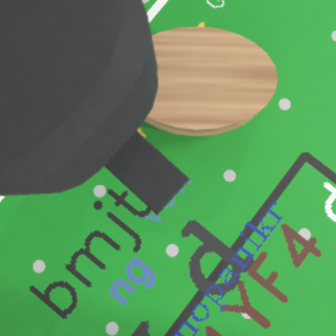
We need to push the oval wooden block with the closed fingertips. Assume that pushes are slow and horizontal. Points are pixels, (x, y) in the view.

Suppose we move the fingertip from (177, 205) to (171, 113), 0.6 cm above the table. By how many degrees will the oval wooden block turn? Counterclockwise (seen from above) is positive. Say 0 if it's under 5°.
-30

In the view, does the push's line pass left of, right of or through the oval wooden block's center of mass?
Left of it

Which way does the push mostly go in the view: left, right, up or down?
up
